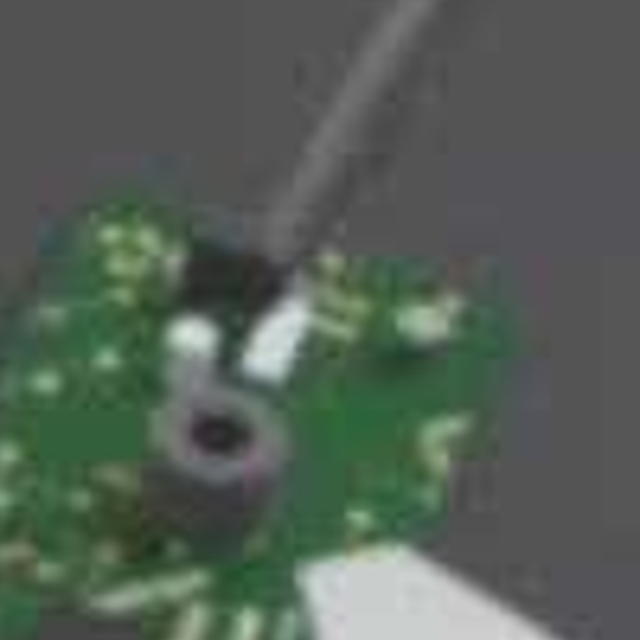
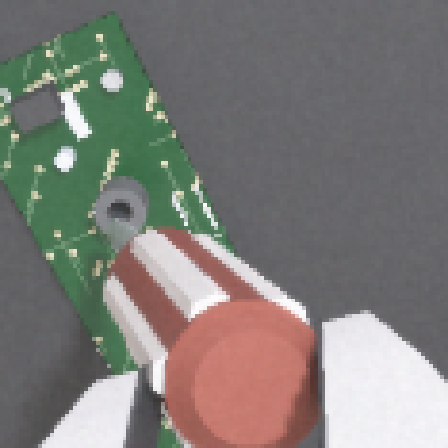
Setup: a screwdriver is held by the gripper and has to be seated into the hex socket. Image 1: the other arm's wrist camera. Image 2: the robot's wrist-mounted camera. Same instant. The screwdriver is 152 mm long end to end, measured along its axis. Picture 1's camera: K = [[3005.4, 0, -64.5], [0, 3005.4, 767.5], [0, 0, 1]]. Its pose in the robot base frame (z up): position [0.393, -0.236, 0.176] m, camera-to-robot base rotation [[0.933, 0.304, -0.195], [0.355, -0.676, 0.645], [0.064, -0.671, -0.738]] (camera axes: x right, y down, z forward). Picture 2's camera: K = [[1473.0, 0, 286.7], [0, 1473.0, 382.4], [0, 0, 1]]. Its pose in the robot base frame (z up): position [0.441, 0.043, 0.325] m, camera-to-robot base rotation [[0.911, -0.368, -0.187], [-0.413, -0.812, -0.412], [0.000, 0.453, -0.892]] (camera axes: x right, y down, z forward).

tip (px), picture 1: (291, 248)
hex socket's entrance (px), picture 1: (219, 432)
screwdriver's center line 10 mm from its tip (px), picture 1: (350, 150)
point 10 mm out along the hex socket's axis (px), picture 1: (235, 338)
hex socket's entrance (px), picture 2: (119, 213)
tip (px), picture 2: (118, 231)
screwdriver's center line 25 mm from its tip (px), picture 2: (131, 246)
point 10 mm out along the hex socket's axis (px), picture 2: (115, 229)
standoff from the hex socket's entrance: 18.7 mm
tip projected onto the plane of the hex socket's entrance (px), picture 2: (126, 201)
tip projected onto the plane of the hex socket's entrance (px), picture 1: (257, 427)

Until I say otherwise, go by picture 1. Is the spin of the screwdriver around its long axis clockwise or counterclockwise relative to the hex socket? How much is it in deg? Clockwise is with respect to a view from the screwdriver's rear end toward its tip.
Can't tell exactly from this view: probably between 31° clockwise and 0°. I'd look again from closer, or from another side.

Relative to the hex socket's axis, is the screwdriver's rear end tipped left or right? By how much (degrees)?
18° right

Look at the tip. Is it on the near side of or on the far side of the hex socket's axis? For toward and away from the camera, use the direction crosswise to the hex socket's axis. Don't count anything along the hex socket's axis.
far side

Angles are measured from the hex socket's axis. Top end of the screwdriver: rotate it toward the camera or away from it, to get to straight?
Toward

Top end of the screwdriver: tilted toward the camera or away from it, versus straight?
Away
